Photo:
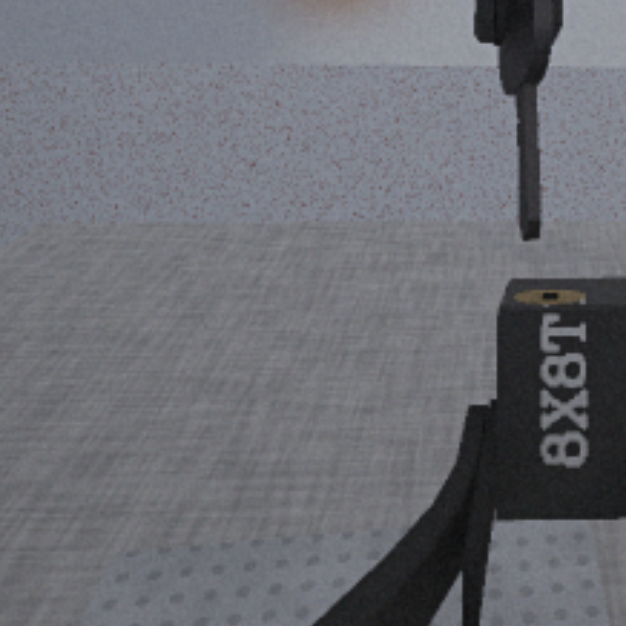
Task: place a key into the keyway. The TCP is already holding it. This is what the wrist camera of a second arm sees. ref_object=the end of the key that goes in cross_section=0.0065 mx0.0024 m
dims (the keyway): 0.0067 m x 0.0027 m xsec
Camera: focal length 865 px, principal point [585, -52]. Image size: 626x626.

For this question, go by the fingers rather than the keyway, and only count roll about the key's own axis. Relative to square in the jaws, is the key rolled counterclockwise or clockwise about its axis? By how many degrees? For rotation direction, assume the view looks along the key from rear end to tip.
Can't tell exactly from this view: somewhere between 23 degrees clockwise and 13 degrees counterclockwise. A closer look or another angle would help.

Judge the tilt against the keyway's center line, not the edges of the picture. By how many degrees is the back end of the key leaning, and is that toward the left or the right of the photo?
3°, toward the left.

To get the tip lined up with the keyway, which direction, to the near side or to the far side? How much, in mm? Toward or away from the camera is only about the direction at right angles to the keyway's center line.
Hard to tell from this view: probably between 2.0 mm to the near side and 8.0 mm to the far side. A closer look or another angle would help.

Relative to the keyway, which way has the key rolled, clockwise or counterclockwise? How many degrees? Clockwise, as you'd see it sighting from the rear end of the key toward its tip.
Hard to tell from this view: somewhere between 9 degrees clockwise and 27 degrees counterclockwise. I'd look again from closer, or from another side.

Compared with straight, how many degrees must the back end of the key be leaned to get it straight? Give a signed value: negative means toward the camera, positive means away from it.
-13°

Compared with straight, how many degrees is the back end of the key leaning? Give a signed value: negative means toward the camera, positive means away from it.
+13°
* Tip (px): [530, 239]
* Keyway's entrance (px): [550, 296]
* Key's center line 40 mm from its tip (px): [523, 21]
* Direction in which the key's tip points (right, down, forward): [0.06, 0.91, -0.41]
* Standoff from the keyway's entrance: 9.3 mm
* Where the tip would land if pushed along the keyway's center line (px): [530, 296]
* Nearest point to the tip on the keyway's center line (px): [550, 239]
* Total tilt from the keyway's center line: 13 degrees
